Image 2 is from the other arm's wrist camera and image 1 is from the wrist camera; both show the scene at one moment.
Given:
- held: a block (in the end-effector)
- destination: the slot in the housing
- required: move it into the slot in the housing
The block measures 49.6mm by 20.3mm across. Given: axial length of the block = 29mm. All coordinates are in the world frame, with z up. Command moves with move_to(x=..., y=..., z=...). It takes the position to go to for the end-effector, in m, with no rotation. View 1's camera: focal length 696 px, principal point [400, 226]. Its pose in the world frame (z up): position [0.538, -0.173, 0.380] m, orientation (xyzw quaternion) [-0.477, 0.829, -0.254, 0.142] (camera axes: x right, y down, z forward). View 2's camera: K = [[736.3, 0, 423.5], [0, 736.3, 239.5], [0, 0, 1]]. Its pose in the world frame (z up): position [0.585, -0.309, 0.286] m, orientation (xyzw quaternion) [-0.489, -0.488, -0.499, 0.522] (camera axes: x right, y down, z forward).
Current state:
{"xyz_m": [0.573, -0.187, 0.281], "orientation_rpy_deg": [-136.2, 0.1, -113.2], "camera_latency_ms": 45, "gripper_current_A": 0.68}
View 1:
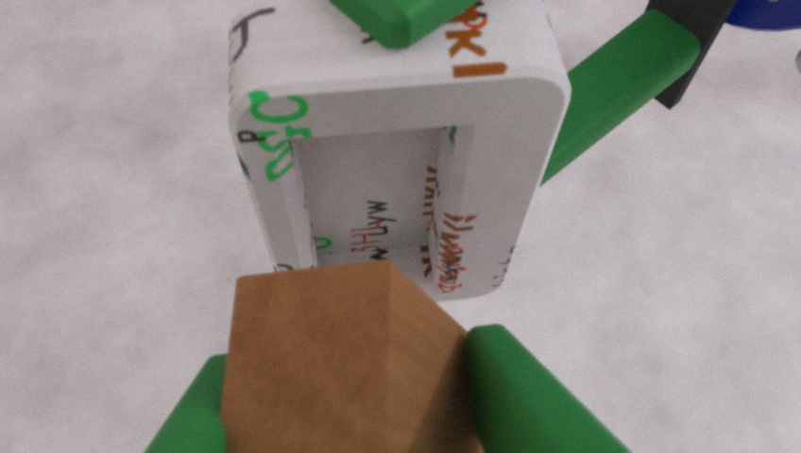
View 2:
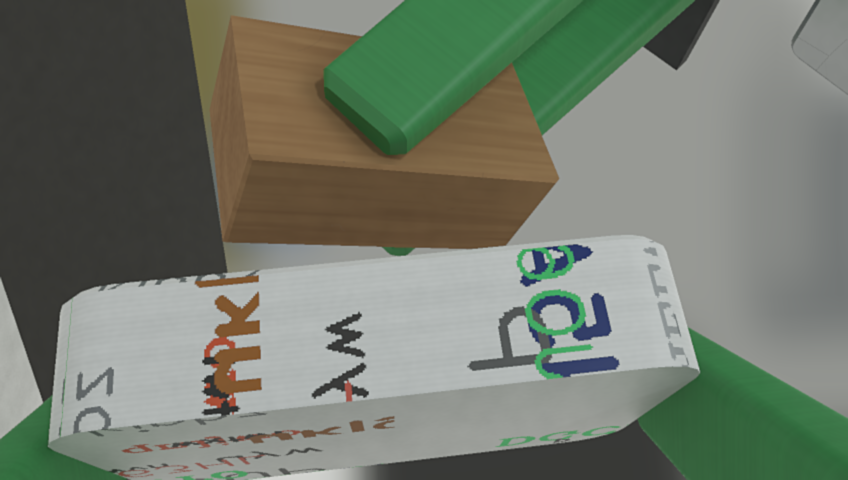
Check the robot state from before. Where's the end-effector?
[0.573, -0.187, 0.281]
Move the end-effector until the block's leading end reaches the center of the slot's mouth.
move_to(x=0.591, y=-0.195, z=0.275)
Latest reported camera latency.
45 ms
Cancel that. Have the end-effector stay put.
move_to(x=0.573, y=-0.187, z=0.281)
